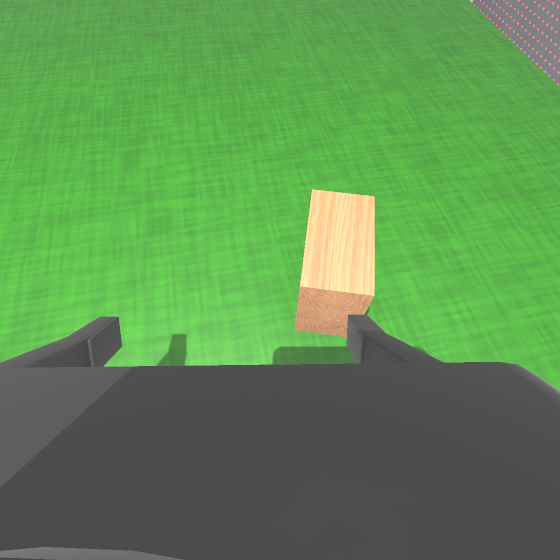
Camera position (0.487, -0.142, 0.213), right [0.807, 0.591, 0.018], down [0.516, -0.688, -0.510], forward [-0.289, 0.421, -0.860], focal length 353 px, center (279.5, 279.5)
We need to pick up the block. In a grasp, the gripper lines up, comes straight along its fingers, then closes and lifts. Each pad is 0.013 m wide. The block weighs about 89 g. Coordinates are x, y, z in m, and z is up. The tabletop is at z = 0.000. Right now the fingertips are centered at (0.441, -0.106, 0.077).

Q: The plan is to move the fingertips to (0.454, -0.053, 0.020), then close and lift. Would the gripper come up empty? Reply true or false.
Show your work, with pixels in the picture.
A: Open fingertips: (239, 314) and (393, 312)
Their height above the table: 0.020 m
Way in: clear.
The fingers overlap it by 0.018 m from their tips.
Width at the pads: 0.039 m
Once gripped, the pads press on it about 5° from head-on.
Weight: about 89 g
Center of mass: (332, 265)
The pads can hold that.
Answer: false

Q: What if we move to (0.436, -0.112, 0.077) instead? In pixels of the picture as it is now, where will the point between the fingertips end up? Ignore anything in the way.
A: (215, 335)

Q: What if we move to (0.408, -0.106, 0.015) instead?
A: (201, 340)

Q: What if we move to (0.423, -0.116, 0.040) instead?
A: (201, 355)

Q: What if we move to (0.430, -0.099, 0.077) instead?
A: (226, 306)

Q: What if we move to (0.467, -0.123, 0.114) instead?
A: (254, 376)

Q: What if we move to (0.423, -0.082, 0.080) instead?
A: (237, 266)

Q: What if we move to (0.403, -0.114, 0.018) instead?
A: (185, 344)
